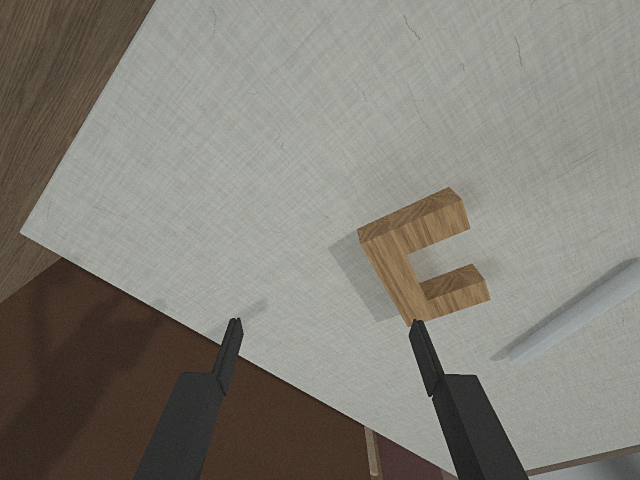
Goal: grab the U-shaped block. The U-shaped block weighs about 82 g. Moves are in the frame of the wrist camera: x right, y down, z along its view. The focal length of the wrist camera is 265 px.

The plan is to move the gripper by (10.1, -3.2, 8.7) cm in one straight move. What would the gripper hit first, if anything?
The U-shaped block
